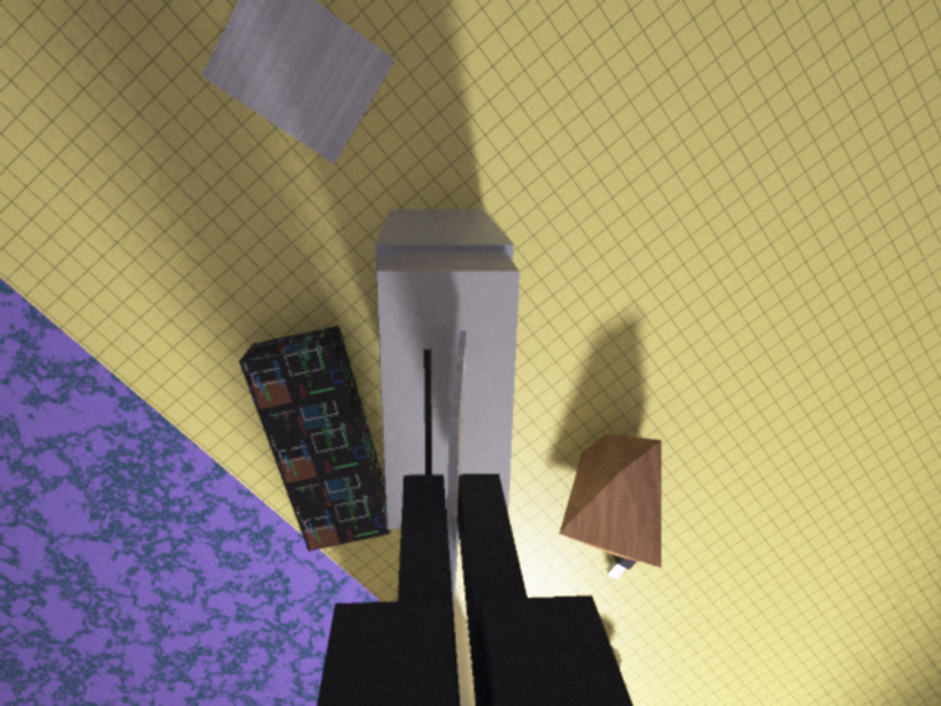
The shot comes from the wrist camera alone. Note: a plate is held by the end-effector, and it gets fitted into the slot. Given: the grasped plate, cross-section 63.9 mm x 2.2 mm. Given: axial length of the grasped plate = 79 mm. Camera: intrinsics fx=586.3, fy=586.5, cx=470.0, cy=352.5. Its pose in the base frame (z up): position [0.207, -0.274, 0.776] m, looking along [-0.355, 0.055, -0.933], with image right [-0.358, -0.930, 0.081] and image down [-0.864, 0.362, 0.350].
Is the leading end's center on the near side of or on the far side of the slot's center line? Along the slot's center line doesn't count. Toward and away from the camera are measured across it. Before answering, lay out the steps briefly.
Leading end at (460, 415), slot at (428, 428)
Gap along the axis ≈ 7.2 mm
Pushed straight in, it lands at (459, 406)
Its miss has a component of 18.7 px to the near side
Scale that way ≈ 2.36 px/mm
Offset = 18.7 / 2.36 = 7.9 mm
Answer: near side

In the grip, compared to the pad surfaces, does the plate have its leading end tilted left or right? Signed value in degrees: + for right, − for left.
6

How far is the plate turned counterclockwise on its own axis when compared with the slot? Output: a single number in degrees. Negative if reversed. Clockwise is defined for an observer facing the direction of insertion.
-1

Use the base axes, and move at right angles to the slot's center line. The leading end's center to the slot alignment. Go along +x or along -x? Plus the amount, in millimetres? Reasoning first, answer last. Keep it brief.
Move right ≈ -12.4 mm, along [-0.30, -0.95, 0.00]
Move to the far side ≈ 7.9 mm, along [-0.95, 0.30, 0.00]
x: -12.4 × -0.3 + 7.9 × -0.95 = -3.8 mm
Answer: -x, 3.8 mm

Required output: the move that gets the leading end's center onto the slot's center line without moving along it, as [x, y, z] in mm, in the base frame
[-3.8, 14.3, 0.0]

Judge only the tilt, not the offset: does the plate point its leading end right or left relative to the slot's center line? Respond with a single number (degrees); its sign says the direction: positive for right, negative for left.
5

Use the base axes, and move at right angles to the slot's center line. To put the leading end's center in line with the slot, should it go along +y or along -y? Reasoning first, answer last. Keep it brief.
Move right ≈ -12.4 mm, along [-0.30, -0.95, 0.00]
Move to the far side ≈ 7.9 mm, along [-0.95, 0.30, 0.00]
y: -12.4 × -0.95 + 7.9 × 0.3 = 14.2 mm
Answer: +y

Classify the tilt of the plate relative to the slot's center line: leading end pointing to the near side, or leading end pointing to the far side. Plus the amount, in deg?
far side, 4°
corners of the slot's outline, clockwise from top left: (423, 349), (431, 348), (432, 500), (425, 500)
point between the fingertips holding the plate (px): (450, 496)
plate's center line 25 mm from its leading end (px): (458, 444)
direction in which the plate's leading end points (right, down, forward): [0.01, -0.28, 0.96]
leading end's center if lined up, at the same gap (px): (428, 437)
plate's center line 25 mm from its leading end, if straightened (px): (465, 449)
